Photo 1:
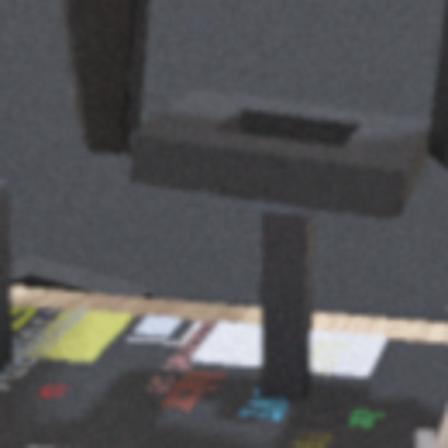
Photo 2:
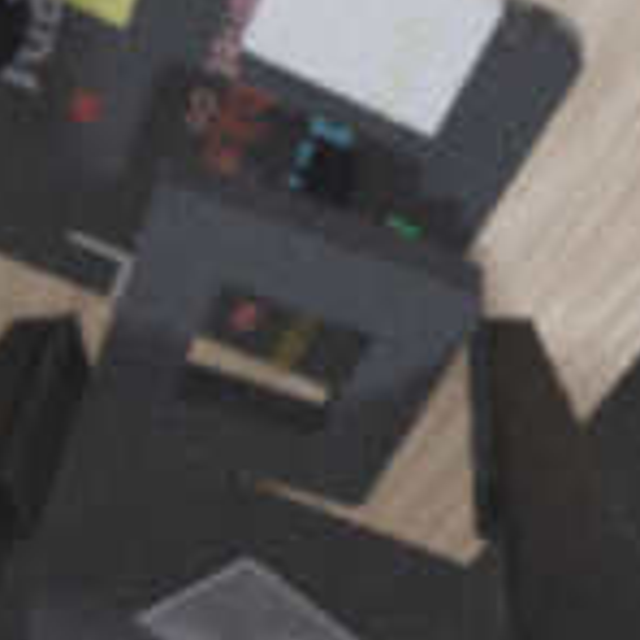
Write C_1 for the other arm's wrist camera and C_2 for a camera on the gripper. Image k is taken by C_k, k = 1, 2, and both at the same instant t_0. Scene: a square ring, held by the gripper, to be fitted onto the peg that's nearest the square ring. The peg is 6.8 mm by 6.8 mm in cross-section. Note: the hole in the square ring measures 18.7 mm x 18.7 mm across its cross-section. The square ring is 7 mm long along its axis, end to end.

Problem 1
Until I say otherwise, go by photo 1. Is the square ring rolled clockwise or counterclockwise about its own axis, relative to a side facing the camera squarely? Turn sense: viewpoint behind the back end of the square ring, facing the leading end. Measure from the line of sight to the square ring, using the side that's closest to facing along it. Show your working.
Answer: Across its leading end, its midline runs from (159, 155) to (414, 191)
Square to the camera, that would run from (155, 159) to (415, 186)
So it's rolled about 9° clockwise
Final answer: clockwise

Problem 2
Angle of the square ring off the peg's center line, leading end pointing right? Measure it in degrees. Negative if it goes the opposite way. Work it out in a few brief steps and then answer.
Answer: Leading end at (285, 173)
10 mm back along its center line: (292, 106)
If it were straight, that would be at (286, 106)
The difference has a component of 5.4 px right
At about 6.84 px/mm, that's 5.4 / 6.84 = 0.8 mm
Its back end leans asin(0.8 / 10) = 5° that way, so its leading end points left
Final answer: -5

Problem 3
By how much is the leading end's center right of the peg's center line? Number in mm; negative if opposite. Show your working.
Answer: Leading end at (285, 173), peg at (289, 207)
Gap along the axis ≈ 5.8 mm
Pushed straight on, it lands at (284, 211)
Its miss has a component of 4.8 px left
Scale that way ≈ 6.69 px/mm
Offset = 4.8 / 6.69 = 0.7 mm
Final answer: -0.7

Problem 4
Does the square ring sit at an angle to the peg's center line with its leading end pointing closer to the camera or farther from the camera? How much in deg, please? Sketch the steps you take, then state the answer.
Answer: If it were straight, the square ring would be seen about 76° from end-on
It's seen about 77° from end-on
Its back end leans 77 - 76 = 1° farther from the camera, so its leading end points closer to the camera
Final answer: 1° closer

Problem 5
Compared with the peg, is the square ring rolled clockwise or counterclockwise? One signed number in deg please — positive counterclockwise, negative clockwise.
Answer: 1

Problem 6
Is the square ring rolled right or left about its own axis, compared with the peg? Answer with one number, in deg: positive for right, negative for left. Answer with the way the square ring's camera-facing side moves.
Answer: 1

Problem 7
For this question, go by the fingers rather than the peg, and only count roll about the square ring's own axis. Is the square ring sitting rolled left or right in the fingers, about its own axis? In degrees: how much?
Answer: 24° left

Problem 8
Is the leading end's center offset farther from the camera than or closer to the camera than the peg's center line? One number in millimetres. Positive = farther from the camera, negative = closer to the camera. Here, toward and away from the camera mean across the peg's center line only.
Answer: -2.0

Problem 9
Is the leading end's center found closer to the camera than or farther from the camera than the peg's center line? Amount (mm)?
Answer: 2.0 mm closer
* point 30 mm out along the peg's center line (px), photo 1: (294, 6)
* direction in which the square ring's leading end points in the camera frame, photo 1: [-0.10, 0.94, 0.31]
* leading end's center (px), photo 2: (278, 328)
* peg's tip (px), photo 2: (295, 288)
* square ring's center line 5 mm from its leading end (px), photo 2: (274, 354)
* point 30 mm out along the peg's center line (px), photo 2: (246, 461)
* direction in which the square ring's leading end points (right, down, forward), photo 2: [0.00, -0.61, 0.79]
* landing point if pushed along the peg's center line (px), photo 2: (286, 299)
